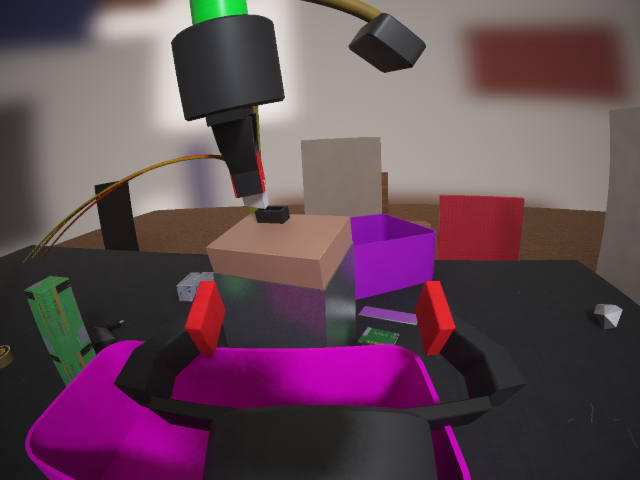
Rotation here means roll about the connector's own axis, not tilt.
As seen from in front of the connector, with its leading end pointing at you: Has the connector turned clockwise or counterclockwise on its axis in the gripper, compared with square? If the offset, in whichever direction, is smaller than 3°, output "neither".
Counterclockwise
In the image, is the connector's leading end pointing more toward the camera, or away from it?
Away
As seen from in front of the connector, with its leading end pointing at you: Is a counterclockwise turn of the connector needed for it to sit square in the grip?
No
